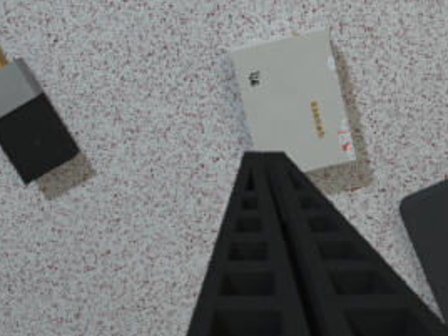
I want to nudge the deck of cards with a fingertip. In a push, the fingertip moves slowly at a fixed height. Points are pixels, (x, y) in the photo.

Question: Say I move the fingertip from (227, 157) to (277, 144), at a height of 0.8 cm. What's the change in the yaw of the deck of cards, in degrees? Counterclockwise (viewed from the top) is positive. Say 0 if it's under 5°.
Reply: 18
